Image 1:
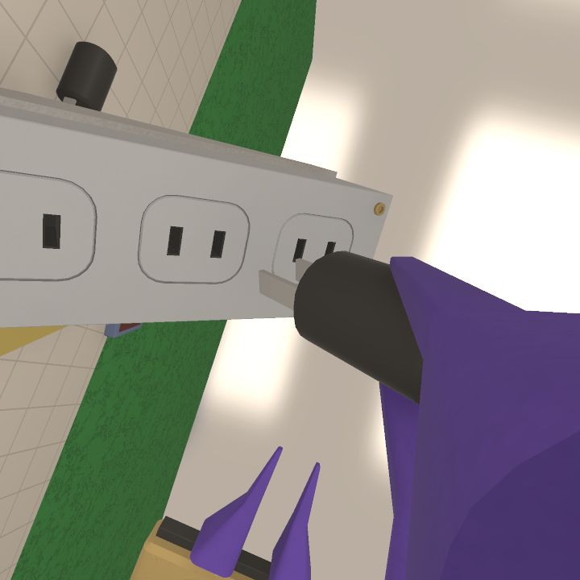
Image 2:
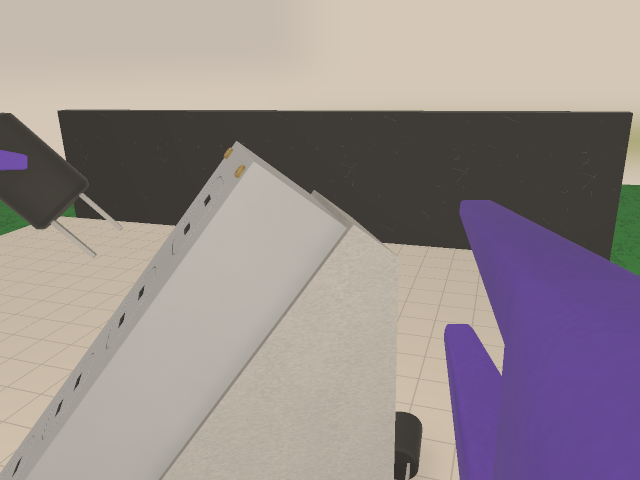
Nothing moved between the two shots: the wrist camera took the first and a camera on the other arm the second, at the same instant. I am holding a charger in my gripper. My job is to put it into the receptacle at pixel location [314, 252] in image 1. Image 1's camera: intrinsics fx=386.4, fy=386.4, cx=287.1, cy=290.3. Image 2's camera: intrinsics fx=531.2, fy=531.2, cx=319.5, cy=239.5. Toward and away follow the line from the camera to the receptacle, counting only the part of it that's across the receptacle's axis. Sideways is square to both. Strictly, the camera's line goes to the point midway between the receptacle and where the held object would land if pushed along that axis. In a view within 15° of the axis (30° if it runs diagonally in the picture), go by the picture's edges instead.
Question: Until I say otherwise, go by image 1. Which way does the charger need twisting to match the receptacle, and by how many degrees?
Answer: Clockwise, 14°
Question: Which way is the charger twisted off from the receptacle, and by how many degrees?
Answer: Counterclockwise, 14°
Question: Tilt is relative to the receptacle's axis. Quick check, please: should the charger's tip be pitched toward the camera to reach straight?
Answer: No
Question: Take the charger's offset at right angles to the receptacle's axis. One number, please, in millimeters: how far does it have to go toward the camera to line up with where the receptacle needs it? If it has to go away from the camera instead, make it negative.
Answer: -21.9 mm
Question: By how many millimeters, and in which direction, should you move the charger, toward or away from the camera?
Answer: 21.9 mm away from the camera
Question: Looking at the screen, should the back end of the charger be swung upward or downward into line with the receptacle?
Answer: downward
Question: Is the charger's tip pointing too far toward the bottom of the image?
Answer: Yes
